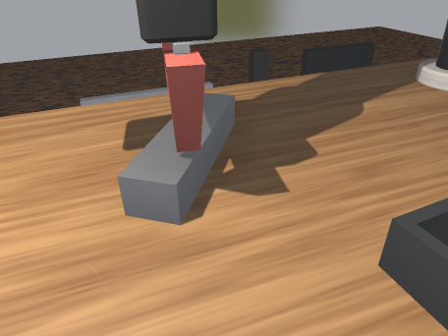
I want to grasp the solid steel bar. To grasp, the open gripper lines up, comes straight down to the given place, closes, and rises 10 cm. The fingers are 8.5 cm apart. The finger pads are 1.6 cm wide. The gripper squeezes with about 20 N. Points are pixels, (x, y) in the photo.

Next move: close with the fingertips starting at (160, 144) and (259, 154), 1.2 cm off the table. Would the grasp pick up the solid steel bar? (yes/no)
yes
